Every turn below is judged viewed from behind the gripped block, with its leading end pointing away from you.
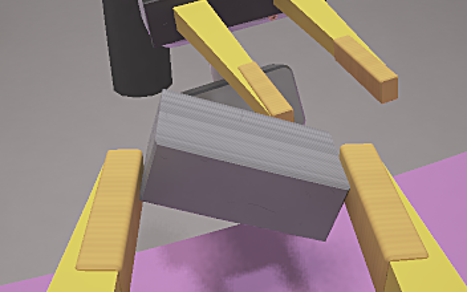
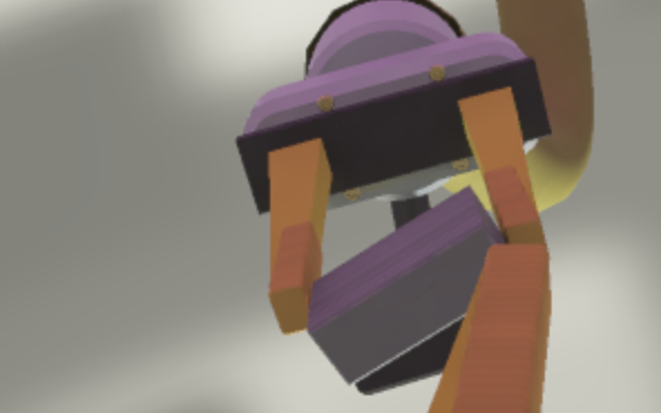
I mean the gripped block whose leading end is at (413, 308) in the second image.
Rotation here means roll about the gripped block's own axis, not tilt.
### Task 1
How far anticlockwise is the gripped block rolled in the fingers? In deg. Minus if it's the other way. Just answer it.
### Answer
-17.2
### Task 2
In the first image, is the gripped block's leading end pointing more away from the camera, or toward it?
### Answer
Away
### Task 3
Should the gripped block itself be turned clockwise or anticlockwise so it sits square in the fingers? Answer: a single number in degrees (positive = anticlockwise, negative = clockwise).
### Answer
17.2
